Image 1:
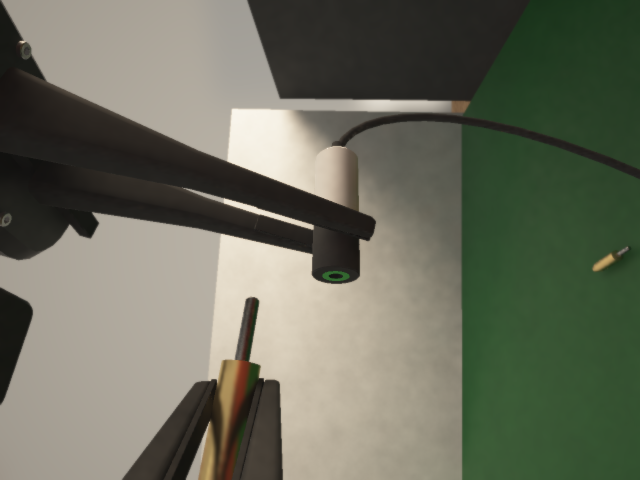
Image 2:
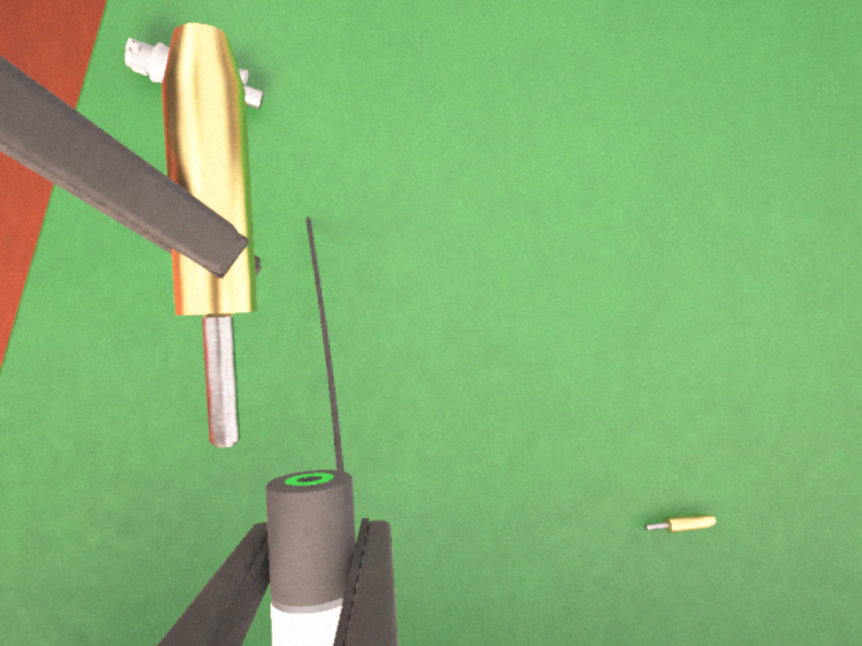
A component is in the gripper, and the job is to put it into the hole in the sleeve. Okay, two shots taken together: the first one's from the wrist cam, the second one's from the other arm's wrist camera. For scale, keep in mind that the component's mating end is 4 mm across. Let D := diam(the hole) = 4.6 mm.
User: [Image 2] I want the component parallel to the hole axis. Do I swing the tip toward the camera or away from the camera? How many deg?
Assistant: Toward, 4 deg
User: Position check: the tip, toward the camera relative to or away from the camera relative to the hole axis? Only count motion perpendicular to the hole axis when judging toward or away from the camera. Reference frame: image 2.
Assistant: Toward
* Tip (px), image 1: [253, 298]
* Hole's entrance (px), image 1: [335, 276]
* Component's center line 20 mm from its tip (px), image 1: [239, 371]
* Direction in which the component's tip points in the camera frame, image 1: [0.10, -0.89, 0.44]
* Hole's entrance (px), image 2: [309, 479]
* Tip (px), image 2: [225, 444]
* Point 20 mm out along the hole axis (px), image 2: [304, 368]
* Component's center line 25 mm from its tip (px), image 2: [214, 261]
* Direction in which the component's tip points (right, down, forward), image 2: [0.04, 1.00, 0.04]
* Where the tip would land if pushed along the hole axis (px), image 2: [228, 526]
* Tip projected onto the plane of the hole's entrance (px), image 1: [256, 262]
